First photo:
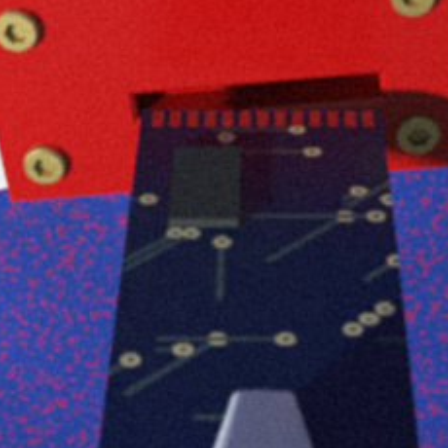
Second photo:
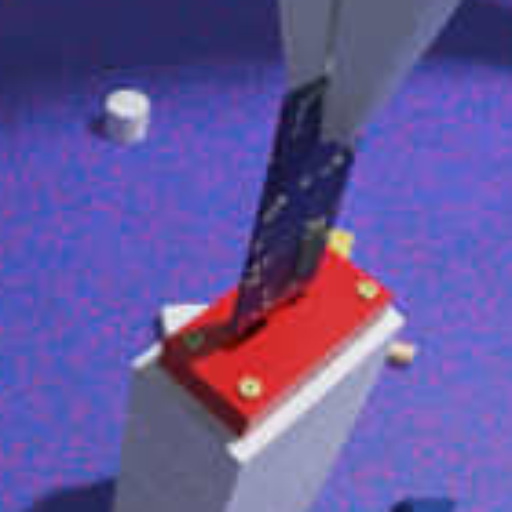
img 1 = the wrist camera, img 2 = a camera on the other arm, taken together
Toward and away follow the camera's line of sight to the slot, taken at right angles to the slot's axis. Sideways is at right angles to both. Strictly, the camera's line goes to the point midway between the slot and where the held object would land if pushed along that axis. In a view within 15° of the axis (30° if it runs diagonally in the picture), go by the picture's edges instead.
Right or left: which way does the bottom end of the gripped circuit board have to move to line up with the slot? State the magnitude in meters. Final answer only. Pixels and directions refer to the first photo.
0.0005 m left
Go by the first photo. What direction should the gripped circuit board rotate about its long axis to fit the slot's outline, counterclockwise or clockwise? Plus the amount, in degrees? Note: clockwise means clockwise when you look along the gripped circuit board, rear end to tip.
5.5 deg counterclockwise
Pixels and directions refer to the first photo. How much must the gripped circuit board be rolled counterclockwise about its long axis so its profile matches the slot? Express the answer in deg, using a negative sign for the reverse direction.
5.5
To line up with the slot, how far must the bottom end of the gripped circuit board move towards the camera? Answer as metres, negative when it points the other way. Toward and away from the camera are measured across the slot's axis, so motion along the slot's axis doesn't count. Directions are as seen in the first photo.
-0.0016
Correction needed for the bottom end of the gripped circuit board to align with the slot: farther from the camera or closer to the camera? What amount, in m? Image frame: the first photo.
0.0016 m farther
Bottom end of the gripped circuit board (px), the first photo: (261, 115)
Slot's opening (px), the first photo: (257, 98)
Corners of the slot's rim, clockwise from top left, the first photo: (133, 96), (380, 75), (381, 100), (137, 120)
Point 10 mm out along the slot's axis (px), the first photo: (257, 141)
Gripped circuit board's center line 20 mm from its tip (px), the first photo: (260, 211)
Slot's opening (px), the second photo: (264, 318)
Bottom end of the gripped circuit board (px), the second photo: (272, 306)
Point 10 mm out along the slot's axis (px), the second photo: (272, 292)
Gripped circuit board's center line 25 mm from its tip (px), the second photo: (293, 235)
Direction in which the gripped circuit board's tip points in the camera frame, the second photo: [-0.03, 0.68, 0.73]
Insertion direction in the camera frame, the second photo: [-0.03, 0.68, 0.73]
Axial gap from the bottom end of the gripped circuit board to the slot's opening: 0.0068 m
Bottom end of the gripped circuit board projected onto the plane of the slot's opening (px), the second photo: (267, 323)
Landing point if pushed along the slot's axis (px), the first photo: (261, 86)
